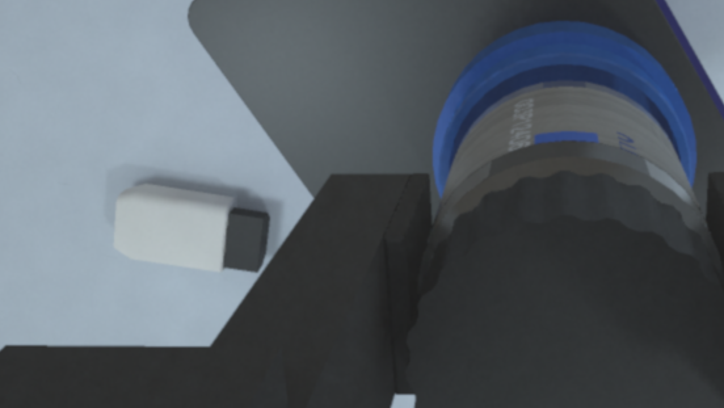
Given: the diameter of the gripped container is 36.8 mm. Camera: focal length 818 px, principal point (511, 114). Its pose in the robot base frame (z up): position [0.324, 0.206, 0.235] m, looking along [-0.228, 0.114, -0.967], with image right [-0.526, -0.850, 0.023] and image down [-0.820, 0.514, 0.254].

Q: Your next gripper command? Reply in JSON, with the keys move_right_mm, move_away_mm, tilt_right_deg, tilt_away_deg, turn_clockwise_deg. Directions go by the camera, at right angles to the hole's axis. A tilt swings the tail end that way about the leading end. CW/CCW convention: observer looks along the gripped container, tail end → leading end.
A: {"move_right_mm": 0.0, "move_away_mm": 0.5, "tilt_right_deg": 0, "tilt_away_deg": 0, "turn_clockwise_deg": 0}
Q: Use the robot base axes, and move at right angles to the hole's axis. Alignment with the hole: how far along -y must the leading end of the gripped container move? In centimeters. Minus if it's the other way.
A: -0.03
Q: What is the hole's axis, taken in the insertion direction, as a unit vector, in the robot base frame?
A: [0.00, -0.08, -1.00]
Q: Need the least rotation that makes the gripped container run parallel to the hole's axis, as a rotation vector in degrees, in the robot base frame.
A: [0, 0, 0]
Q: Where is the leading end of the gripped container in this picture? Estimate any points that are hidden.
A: (565, 187)
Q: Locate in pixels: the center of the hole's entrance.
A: (564, 177)
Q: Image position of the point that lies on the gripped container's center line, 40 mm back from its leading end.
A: (571, 319)
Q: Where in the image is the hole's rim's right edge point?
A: (681, 171)
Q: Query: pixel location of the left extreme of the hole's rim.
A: (449, 182)
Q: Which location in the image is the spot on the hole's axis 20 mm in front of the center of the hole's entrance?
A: (566, 227)
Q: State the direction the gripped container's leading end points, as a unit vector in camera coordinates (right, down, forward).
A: [0.05, -0.29, 0.95]
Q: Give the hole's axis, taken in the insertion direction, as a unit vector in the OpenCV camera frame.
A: [0.04, -0.29, 0.96]
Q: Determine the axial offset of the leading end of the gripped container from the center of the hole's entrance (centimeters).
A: 0.59 cm
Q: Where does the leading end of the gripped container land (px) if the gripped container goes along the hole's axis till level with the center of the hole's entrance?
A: (564, 174)
